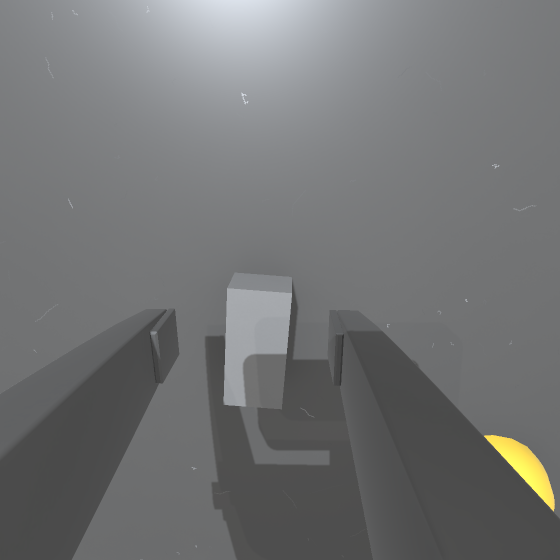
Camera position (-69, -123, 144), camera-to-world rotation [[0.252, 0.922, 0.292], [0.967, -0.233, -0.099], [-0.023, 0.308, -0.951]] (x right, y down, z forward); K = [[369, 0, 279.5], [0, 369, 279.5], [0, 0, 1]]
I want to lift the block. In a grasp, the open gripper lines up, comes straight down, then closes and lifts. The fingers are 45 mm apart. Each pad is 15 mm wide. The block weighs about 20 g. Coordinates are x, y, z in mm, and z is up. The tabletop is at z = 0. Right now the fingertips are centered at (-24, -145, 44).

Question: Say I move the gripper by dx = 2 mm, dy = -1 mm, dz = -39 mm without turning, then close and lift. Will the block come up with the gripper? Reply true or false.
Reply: true

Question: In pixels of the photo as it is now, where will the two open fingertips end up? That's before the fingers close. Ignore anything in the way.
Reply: (204, 293) and (316, 294)

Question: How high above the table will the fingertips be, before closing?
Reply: 5 mm
